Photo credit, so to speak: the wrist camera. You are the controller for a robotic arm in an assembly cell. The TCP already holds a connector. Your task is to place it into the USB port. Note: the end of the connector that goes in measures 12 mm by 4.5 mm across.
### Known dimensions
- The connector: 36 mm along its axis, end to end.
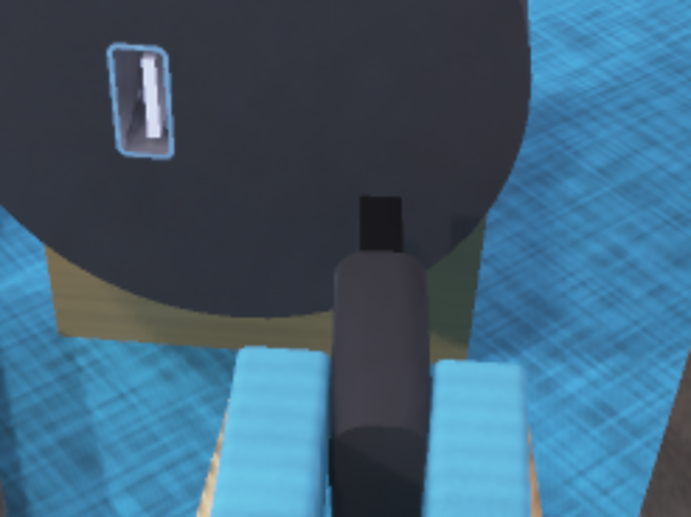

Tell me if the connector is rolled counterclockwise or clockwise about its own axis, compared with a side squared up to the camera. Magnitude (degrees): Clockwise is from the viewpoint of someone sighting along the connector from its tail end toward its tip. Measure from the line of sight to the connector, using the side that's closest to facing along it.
clockwise, 3°

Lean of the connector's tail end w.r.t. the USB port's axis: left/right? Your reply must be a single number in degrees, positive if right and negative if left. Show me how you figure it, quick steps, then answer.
Tip at [378, 239]
30 mm back along its center line: [378, 438]
If it were straight, that would be at [364, 436]
The difference has a component of 14.3 px right
At about 10.43 px/mm, that's 14.3 / 10.43 = 1.4 mm
Its tail end leans asin(1.4 / 30) = 3° that way, so its tip points left
Final answer: +3

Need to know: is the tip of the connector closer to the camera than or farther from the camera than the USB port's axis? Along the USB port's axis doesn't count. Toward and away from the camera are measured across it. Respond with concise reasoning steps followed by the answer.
Tip at [378, 239], USB port at [141, 103]
Gap along the axis ≈ 7.7 mm
Pushed straight in, it lands at [381, 197]
Its miss has a component of 43.7 px farther from the camera
Scale that way ≈ 7.56 px/mm
Offset = 43.7 / 7.56 = 5.8 mm
Final answer: farther
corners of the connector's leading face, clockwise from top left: [360, 194], [402, 195], [396, 282], [356, 281]
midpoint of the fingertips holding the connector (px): [378, 418]
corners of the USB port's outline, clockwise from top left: [112, 47], [162, 51], [169, 155], [122, 151]
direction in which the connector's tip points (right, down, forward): [-0.01, -0.75, 0.66]
